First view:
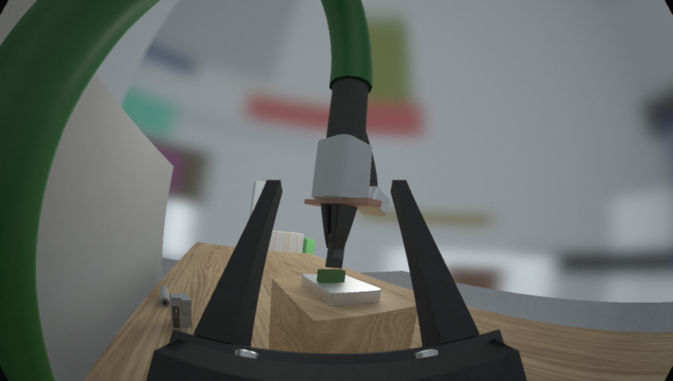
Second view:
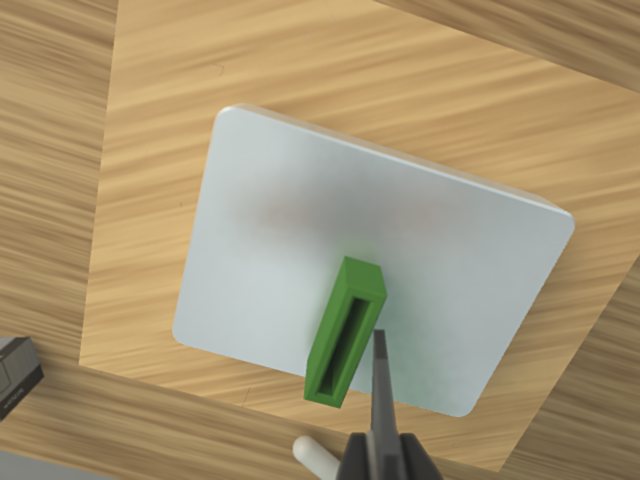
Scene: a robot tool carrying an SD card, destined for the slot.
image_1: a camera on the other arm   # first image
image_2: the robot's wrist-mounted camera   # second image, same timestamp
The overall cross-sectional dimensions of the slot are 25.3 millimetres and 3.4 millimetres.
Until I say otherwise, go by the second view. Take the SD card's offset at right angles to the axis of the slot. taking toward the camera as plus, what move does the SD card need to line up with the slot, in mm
+5.3 mm
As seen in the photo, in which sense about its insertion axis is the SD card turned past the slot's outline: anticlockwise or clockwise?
anticlockwise
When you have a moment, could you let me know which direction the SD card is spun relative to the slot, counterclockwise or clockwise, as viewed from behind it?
Counterclockwise
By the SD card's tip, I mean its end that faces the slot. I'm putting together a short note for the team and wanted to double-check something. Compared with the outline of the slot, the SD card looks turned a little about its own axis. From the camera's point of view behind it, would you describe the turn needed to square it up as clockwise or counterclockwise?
Clockwise
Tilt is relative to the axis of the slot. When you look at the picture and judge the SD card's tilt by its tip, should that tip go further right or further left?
The tip should go further left.
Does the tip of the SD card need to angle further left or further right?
Further left
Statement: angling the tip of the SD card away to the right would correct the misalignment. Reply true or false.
false
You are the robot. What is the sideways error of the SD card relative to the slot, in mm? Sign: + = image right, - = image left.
+6.5 mm
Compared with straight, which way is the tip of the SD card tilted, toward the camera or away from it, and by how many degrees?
Away from the camera, 6.8°
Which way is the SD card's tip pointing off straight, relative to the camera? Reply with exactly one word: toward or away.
away
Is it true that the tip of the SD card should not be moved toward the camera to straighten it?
No
